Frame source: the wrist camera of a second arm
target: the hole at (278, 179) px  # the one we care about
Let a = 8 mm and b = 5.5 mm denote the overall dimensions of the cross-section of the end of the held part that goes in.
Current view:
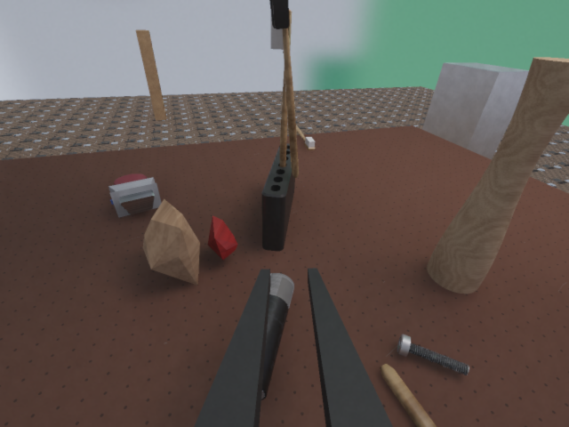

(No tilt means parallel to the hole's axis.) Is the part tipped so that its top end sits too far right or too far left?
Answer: left

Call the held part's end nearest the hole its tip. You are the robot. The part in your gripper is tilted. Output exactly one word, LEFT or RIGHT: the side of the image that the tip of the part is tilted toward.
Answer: RIGHT

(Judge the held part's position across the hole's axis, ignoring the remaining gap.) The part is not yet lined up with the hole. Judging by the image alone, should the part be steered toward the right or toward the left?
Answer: Toward the left

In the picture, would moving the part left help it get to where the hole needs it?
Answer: Yes

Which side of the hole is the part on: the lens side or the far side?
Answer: the far side

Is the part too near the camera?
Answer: No

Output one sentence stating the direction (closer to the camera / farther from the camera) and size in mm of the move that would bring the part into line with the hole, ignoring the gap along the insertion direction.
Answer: Move it 5.9 mm closer to the camera.
